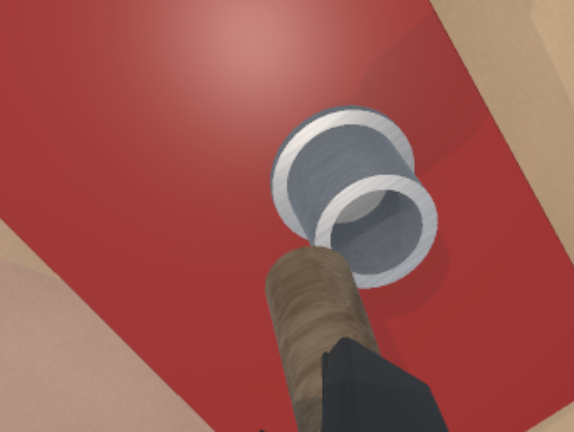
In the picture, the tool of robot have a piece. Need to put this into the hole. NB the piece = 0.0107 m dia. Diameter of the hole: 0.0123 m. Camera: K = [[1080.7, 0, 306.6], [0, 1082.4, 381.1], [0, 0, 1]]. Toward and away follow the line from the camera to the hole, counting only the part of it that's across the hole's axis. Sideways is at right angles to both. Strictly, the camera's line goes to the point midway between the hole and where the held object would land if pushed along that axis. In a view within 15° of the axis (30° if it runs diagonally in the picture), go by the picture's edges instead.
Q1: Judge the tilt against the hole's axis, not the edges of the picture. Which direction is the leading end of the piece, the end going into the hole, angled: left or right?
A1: right
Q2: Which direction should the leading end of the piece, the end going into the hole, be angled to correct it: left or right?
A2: left
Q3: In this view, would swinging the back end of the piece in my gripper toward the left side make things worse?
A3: Yes
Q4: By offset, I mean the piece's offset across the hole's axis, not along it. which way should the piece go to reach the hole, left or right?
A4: right
